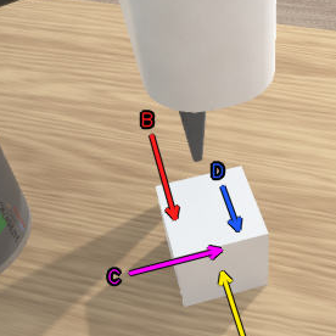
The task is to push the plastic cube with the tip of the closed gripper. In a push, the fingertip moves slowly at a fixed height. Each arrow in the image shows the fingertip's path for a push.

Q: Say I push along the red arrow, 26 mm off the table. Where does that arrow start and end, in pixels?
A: From (151, 135) to (174, 217)

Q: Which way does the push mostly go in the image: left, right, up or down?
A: down

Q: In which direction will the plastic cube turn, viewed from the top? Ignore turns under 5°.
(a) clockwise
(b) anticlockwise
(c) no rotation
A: b
